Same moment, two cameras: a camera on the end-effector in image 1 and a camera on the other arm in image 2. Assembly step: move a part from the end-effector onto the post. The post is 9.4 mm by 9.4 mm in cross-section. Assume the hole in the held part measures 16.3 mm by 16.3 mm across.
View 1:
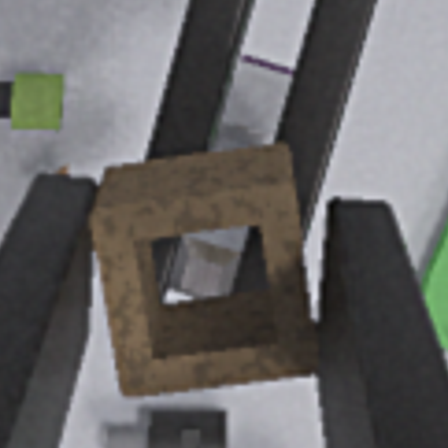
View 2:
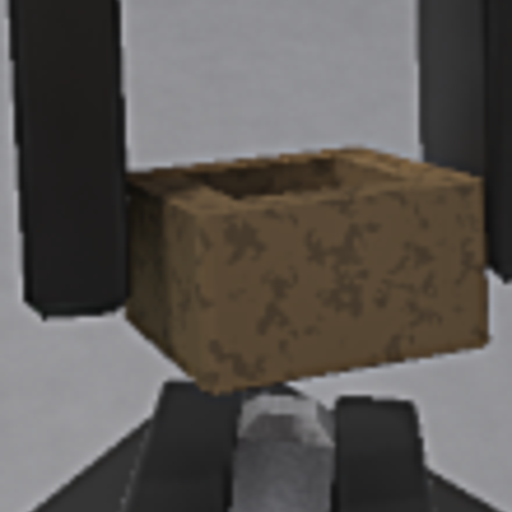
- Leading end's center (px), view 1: (208, 241)
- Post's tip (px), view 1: (201, 277)
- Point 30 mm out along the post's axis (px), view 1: (164, 385)
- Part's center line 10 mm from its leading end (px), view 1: (206, 276)
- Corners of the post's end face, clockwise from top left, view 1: (189, 255), (223, 266), (214, 299), (180, 287)
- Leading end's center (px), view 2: (297, 333)
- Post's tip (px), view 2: (288, 405)
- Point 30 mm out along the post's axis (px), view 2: (313, 107)
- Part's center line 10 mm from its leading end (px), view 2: (292, 225)
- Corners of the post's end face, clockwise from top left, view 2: (262, 394), (315, 398), (315, 417), (260, 412)
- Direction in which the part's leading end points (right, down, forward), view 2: [0.05, 1.00, 0.07]
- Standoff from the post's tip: 10.4 mm
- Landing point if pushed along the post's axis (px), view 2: (288, 443)
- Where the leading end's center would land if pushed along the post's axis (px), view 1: (218, 213)
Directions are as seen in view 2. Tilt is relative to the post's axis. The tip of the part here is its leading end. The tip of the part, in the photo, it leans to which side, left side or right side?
right
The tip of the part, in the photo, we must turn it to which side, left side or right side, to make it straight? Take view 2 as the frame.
left
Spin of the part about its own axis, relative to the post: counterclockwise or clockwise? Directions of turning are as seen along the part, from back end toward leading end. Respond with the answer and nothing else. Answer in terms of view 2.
Counterclockwise
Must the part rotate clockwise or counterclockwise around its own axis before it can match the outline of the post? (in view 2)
Clockwise
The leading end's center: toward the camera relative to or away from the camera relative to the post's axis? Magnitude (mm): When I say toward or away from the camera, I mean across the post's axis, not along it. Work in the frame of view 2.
Toward, 10.5 mm
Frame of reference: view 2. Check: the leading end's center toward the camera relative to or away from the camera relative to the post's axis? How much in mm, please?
Toward, 10.5 mm
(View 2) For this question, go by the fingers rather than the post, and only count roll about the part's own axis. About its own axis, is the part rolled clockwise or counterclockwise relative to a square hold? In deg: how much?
Counterclockwise, 12.5 degrees
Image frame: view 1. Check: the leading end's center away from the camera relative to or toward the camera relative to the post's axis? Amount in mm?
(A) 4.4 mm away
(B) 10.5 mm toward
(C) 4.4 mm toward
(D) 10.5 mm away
B
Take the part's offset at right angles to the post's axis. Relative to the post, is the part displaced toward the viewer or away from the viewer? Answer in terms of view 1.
Toward the viewer
